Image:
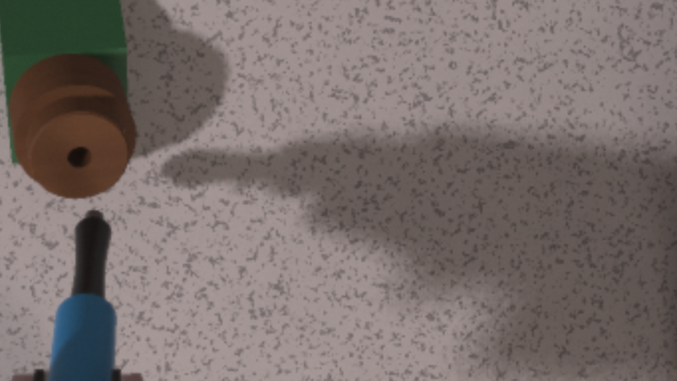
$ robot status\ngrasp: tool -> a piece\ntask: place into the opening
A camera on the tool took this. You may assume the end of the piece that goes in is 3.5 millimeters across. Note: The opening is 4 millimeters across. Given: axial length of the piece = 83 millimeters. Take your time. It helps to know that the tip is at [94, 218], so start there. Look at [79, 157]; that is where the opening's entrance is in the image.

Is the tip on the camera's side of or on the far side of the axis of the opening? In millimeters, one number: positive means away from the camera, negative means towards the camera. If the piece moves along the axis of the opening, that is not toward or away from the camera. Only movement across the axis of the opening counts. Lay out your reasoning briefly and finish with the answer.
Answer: Tip at [94, 218], opening at [79, 157]
Gap along the axis ≈ 1.0 mm
Pushed straight in, it lands at [93, 214]
Its miss has a component of 59.1 px away from the camera
Scale that way ≈ 5.02 px/mm
Offset = 59.1 / 5.02 = 11.8 mm
Final answer: 11.8

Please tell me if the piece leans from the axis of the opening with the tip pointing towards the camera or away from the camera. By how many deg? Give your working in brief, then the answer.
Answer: Tip at [94, 218]
30 mm back along its center line: [85, 323]
If it were straight, that would be at [120, 329]
The difference has a component of 11.6 px towards the camera
At about 5.18 px/mm, that's 11.6 / 5.18 = 2.2 mm
Its tail end leans asin(2.2 / 30) = 4° that way, so its tip points away from the camera
Final answer: Away, 4 degrees

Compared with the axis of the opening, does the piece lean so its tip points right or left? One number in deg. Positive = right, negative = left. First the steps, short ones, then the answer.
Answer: Tip at [94, 218]
30 mm back along its center line: [85, 323]
If it were straight, that would be at [120, 329]
The difference has a component of 32.0 px left
At about 6.76 px/mm, that's 32.0 / 6.76 = 4.7 mm
Its tail end leans asin(4.7 / 30) = 9° that way, so its tip points right
Final answer: 9

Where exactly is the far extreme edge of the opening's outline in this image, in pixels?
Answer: [82, 167]

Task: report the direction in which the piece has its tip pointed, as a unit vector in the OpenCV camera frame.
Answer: [0.00, -0.54, 0.84]
